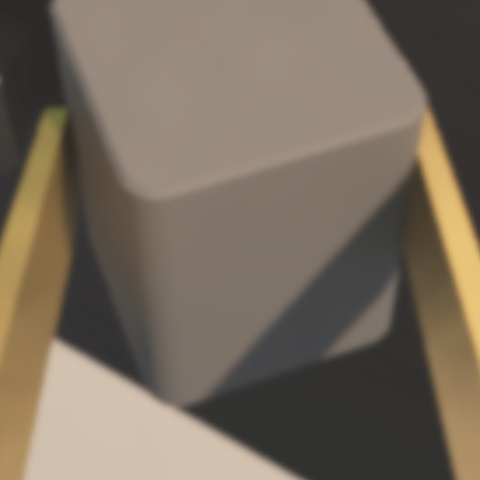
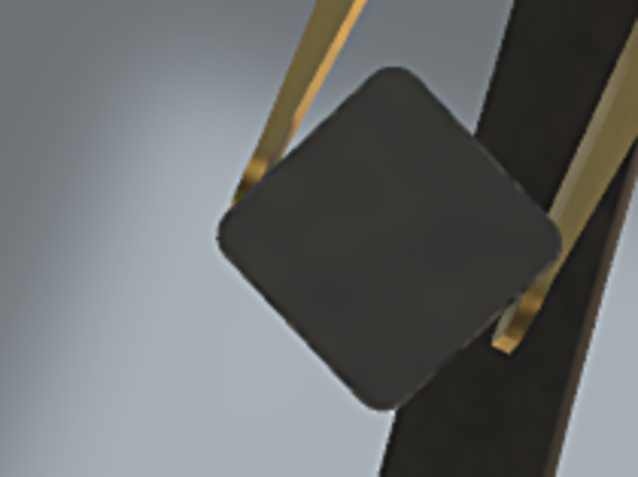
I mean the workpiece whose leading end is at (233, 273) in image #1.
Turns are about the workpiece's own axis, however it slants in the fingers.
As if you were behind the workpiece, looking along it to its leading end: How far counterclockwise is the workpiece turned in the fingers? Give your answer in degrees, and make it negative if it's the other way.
20

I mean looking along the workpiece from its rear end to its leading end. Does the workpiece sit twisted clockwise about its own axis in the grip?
no

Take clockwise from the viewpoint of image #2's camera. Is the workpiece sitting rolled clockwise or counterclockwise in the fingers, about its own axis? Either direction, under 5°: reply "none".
clockwise
